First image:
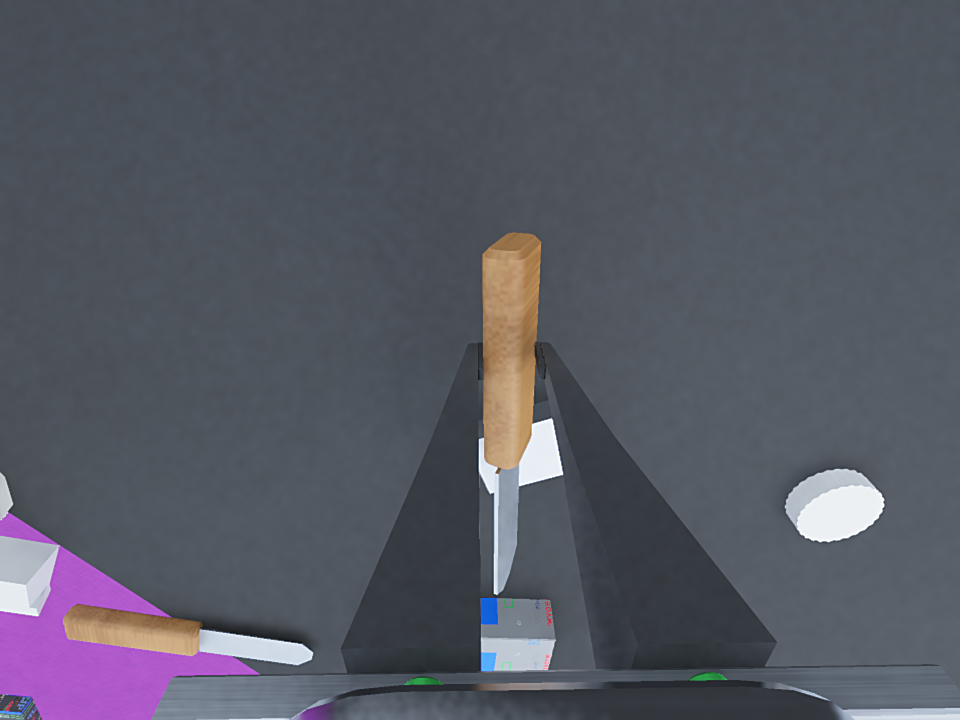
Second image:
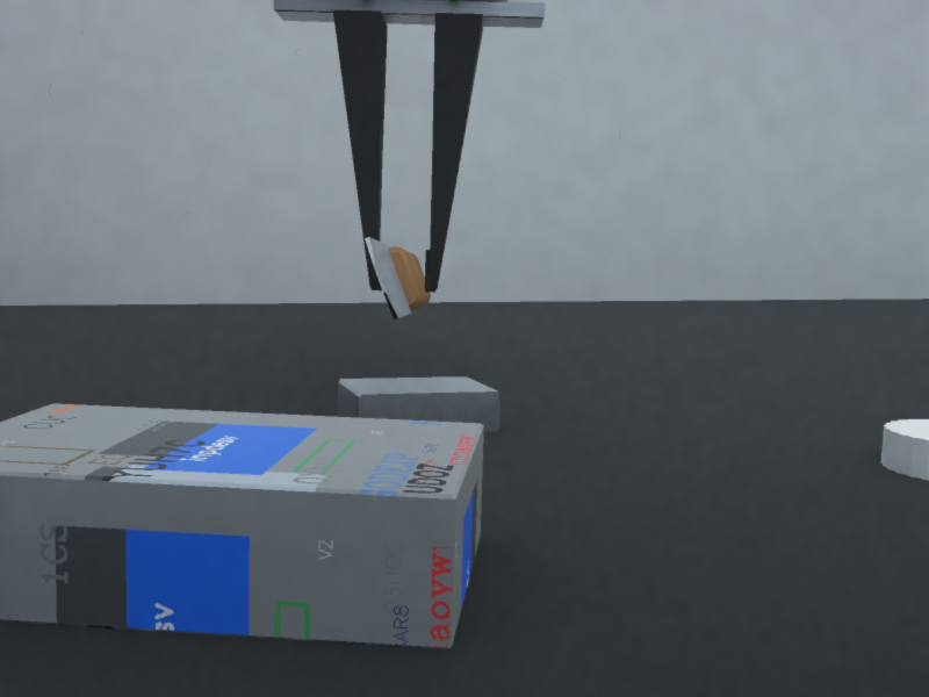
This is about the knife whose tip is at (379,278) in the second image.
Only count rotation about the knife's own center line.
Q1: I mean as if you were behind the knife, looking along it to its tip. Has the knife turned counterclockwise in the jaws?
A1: No
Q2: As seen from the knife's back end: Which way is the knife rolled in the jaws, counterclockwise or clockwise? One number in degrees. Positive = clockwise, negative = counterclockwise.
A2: +21
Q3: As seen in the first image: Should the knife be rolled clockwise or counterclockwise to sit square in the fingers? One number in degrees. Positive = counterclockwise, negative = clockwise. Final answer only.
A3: +21
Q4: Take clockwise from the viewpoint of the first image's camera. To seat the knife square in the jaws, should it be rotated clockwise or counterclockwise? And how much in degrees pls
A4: 21 deg counterclockwise
